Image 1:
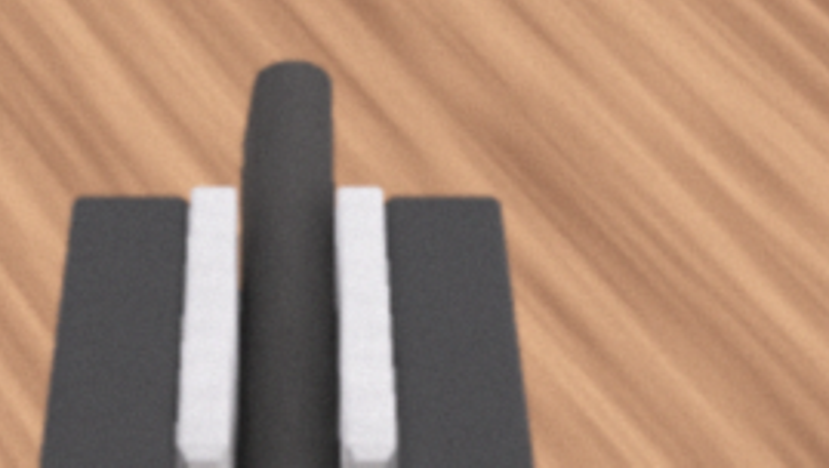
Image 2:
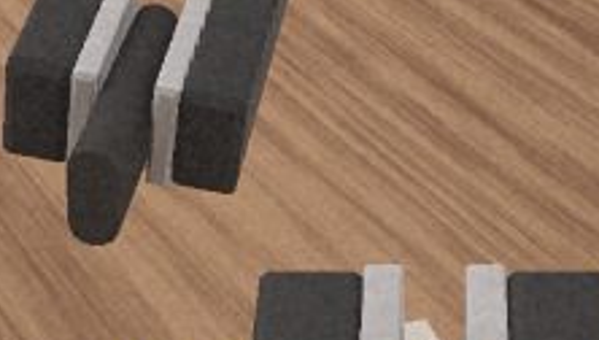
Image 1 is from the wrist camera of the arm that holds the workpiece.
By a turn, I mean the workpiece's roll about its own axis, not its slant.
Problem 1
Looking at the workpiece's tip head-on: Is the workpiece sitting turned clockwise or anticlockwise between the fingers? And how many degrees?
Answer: Anticlockwise, 8 degrees
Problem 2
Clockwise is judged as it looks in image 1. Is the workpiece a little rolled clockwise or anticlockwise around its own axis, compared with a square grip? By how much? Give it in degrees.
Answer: Clockwise, 8 degrees
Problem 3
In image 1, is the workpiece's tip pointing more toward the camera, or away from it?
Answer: Away
